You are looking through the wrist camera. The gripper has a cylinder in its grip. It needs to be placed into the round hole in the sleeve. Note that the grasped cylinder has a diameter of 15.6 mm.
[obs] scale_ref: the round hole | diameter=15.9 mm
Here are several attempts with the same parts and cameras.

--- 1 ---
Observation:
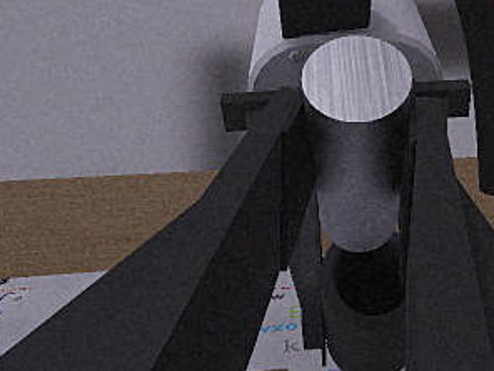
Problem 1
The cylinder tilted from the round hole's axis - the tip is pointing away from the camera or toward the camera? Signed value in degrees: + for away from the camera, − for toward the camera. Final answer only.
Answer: +6

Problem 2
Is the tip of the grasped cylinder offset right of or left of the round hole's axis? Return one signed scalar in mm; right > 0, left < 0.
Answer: -3.0
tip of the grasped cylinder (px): (358, 212)

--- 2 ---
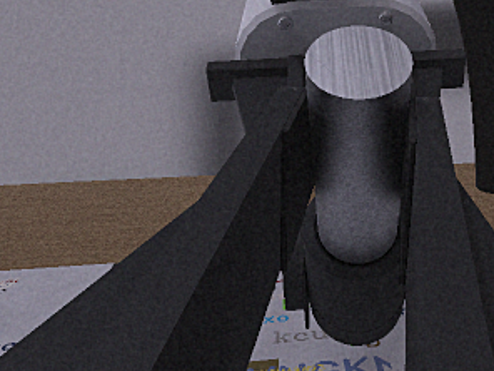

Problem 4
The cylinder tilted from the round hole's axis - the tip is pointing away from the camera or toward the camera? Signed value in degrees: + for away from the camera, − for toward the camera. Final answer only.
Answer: 0

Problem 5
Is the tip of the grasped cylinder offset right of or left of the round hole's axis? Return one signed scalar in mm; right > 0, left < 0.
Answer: 0.0
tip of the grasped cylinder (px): (357, 224)
